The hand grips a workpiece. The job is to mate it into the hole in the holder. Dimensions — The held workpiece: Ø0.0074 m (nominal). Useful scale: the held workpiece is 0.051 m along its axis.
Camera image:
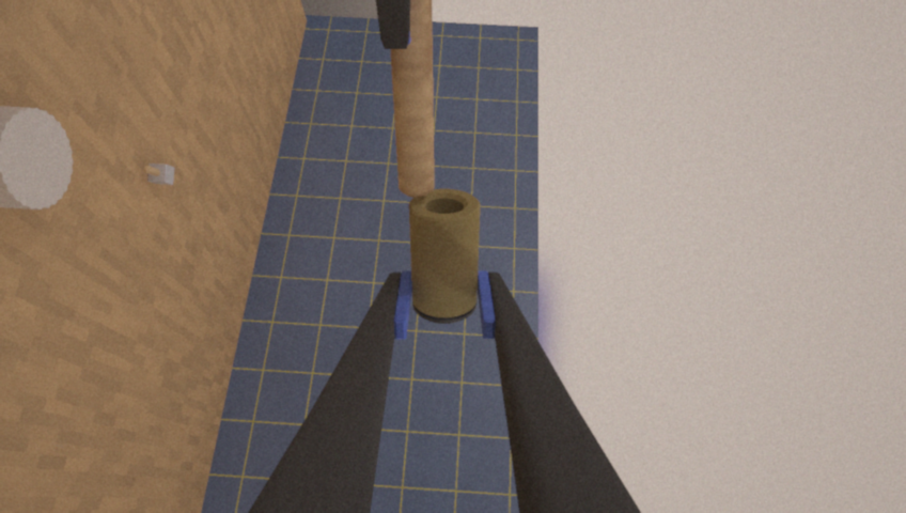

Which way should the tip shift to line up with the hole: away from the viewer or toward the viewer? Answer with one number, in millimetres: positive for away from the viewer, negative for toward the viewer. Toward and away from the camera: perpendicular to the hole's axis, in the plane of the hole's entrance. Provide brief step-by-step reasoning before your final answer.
Tip at (416, 190), hole at (444, 203)
Gap along the axis ≈ 1.5 mm
Pushed straight in, it lands at (416, 197)
Its miss has a component of 6.4 px away from the viewer
Scale that way ≈ 2.12 px/mm
Offset = 6.4 / 2.12 = 3.0 mm
=> -3.0
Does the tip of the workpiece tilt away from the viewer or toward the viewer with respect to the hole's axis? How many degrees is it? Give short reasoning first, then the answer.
Tip at (416, 190)
30 mm back along its center line: (411, 47)
If it were straight, that would be at (412, 40)
The difference has a component of 5.3 px toward the viewer
At about 1.17 px/mm, that's 5.3 / 1.17 = 4.5 mm
Its rear end leans asin(4.5 / 30) = 9° that way, so its tip points away from the viewer
=> away, 9°
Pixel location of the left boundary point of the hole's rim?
(425, 203)
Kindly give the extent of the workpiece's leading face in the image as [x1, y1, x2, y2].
[404, 183, 429, 197]
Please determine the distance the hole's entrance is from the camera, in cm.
11.8 cm
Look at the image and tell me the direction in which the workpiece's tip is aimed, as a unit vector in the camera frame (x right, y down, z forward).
[-0.01, 0.77, 0.64]
